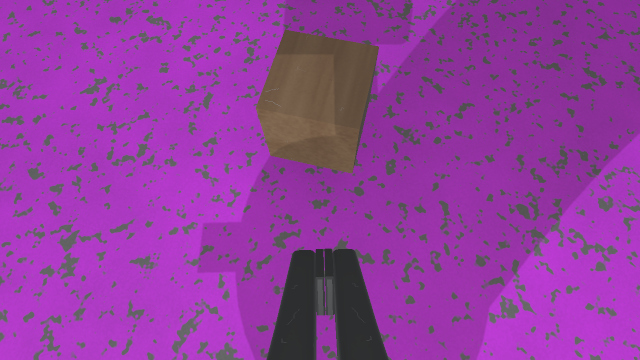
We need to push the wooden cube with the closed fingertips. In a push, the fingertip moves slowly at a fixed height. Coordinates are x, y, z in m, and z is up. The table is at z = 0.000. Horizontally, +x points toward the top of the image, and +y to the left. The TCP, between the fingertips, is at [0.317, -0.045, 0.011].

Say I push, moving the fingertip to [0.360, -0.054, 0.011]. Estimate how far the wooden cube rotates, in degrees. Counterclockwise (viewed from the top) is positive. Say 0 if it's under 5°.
21
